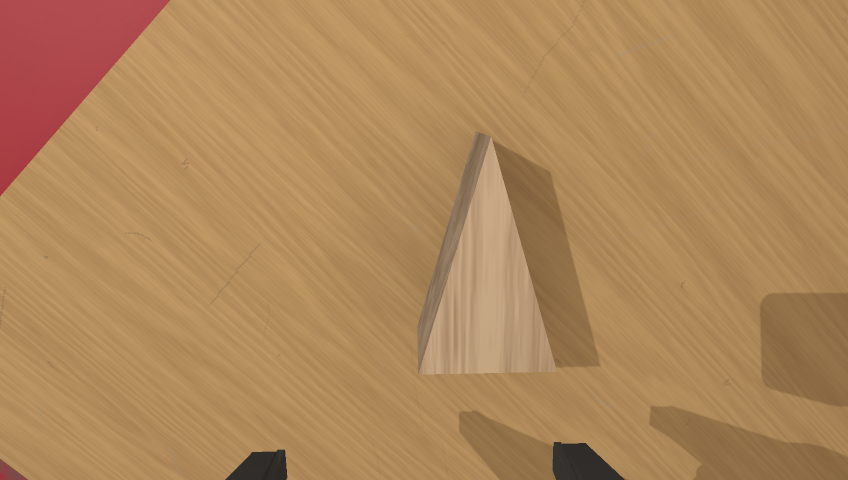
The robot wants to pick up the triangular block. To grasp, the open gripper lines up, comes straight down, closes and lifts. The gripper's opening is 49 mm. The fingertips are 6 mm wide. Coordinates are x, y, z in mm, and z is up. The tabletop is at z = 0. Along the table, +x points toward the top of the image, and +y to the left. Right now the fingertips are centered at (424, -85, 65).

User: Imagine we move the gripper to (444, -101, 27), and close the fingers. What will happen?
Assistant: It's held firmly, and lifts cleanly.
